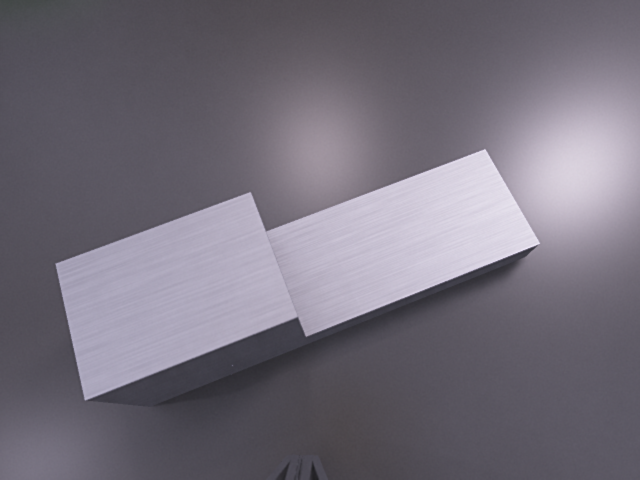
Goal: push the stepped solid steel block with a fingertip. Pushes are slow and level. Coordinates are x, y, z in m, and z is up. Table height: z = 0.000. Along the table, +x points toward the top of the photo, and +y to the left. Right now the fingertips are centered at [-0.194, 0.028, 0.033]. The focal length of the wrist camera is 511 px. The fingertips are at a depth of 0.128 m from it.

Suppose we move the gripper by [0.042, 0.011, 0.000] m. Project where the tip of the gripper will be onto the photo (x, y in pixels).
[266, 305]

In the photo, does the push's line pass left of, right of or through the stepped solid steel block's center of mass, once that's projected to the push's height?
Through it

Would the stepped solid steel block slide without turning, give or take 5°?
Yes.

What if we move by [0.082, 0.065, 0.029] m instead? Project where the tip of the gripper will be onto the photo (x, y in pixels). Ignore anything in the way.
[46, 127]
